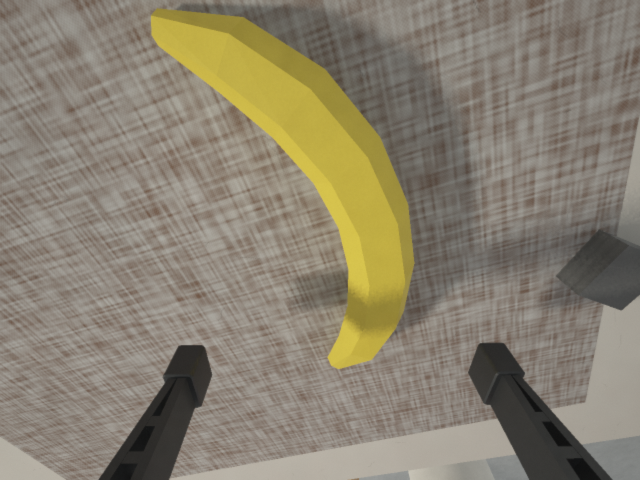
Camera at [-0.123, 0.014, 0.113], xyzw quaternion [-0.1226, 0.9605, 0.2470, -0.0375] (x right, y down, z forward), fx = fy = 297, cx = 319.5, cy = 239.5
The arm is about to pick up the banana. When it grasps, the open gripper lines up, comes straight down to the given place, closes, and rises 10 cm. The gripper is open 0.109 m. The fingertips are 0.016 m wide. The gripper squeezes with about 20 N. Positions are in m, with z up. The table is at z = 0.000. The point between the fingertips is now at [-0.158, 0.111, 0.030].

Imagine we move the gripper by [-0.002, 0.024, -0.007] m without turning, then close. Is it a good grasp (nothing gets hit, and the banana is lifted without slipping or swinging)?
No
